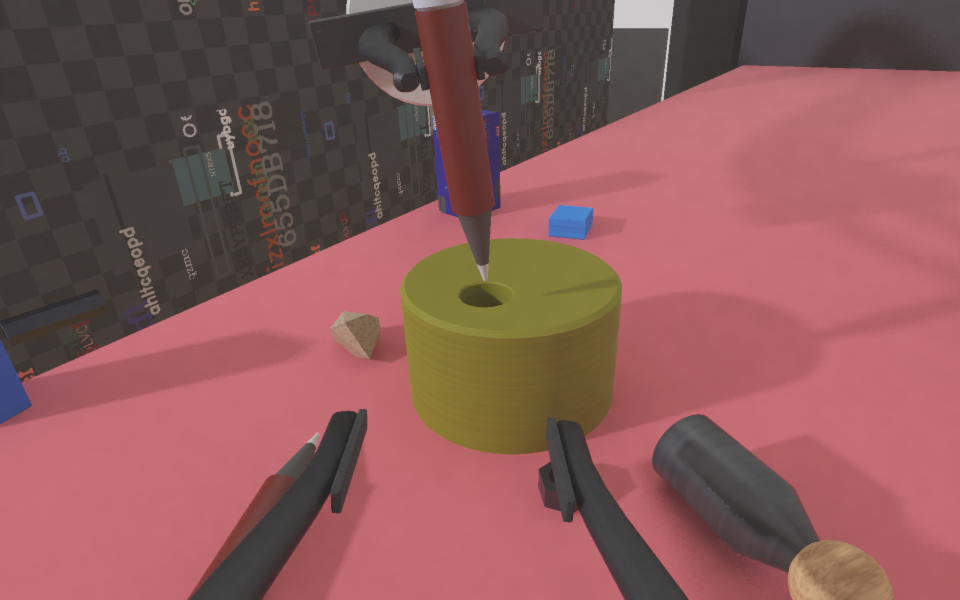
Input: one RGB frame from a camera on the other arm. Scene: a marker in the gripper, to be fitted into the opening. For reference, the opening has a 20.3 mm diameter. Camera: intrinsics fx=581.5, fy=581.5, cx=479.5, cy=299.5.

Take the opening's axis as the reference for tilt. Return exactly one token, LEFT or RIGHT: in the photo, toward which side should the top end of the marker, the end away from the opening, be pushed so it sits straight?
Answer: RIGHT
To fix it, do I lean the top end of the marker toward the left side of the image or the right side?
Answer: Right side
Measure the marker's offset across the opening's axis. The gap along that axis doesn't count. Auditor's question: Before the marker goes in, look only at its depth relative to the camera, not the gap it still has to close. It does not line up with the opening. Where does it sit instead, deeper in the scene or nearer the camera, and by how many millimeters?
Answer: Nearer the camera, 10 mm
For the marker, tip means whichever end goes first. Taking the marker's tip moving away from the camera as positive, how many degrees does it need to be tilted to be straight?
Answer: -5°
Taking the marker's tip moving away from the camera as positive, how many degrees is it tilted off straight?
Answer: 5°
